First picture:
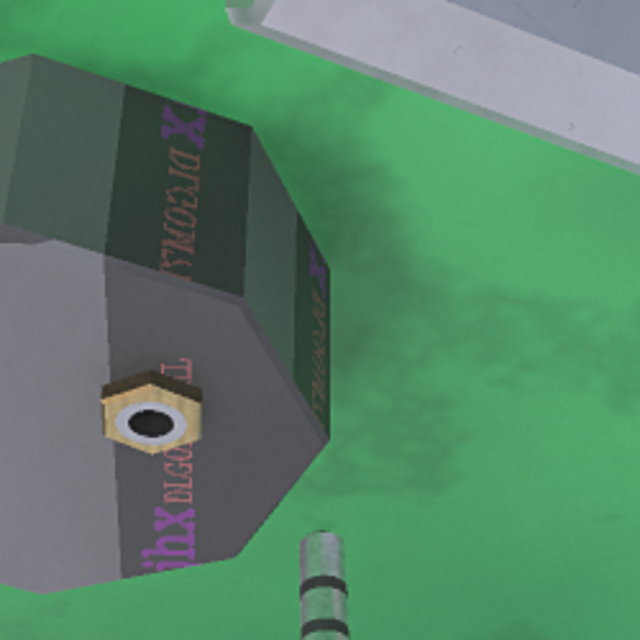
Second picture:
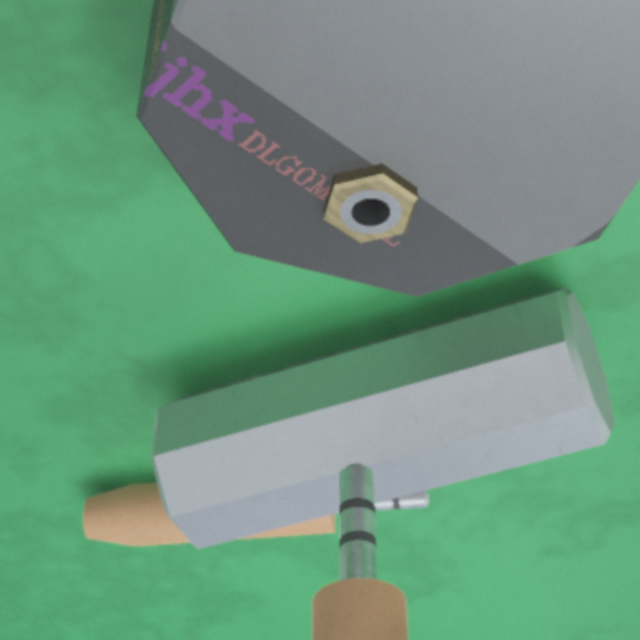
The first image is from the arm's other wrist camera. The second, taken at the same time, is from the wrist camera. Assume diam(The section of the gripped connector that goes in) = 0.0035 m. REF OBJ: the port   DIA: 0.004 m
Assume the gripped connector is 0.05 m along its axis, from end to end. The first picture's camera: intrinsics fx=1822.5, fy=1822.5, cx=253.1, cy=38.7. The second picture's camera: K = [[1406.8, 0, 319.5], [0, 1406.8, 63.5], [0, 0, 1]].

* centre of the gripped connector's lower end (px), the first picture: x=321, y=539
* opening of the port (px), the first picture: x=151, y=423
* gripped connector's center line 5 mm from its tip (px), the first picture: x=323, y=598
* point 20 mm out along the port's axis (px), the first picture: x=132, y=632
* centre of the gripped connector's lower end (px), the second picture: x=356, y=470
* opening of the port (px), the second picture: x=370, y=212
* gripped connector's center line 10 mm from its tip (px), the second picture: x=358, y=562
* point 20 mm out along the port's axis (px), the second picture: x=377, y=367
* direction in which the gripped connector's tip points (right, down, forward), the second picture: [0.00, -0.65, 0.76]
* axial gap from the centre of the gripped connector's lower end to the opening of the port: 18.0 mm
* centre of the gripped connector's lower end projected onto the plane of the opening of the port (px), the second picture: x=352, y=330
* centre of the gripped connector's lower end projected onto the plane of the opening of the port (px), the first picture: x=322, y=350

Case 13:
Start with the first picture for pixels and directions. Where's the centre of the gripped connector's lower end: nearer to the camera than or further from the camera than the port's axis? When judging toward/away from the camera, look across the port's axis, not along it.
nearer

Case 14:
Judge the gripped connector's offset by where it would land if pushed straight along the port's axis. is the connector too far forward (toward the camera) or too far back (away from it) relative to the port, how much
too far forward, 11.3 mm

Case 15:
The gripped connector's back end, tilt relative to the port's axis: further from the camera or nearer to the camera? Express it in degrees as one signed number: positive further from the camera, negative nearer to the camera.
-1

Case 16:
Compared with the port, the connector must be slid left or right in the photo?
Left

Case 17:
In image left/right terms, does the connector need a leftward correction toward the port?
Yes

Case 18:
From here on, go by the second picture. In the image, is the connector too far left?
Yes

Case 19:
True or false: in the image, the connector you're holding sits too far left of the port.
True

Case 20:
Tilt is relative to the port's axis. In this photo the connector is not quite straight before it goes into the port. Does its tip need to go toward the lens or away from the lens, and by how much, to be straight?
Away from the lens, 2°

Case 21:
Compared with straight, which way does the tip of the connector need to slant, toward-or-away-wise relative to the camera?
Away from the camera
